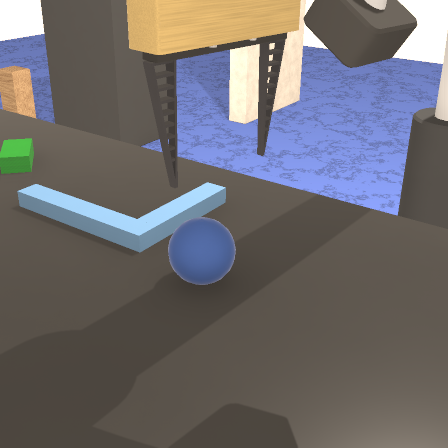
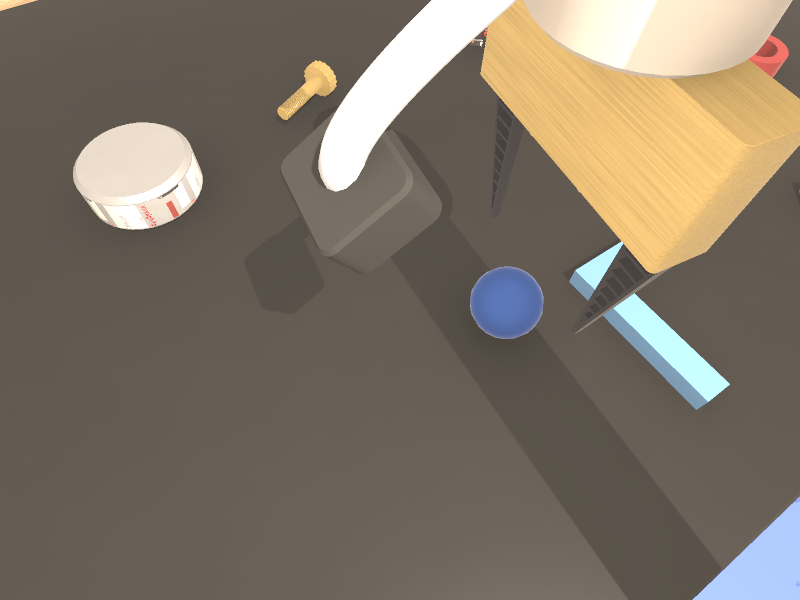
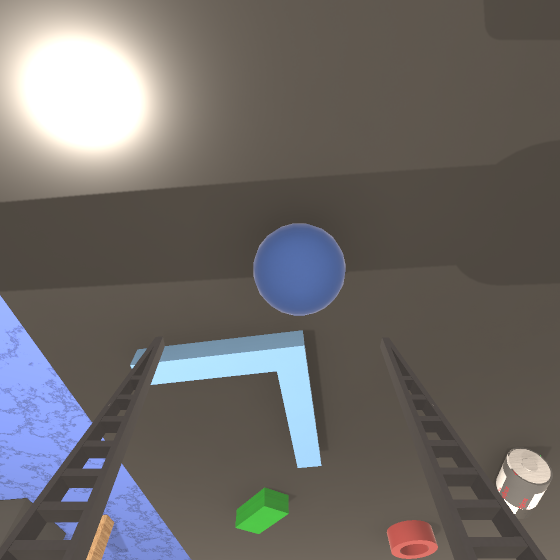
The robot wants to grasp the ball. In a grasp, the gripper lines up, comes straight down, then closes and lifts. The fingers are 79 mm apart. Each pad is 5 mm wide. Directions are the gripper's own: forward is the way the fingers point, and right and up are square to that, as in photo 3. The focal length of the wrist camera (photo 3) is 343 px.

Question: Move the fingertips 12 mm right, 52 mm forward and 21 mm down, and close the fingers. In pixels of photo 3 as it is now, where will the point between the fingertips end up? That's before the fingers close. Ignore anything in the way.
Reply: (295, 301)

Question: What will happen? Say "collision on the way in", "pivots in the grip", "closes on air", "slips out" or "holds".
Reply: slips out
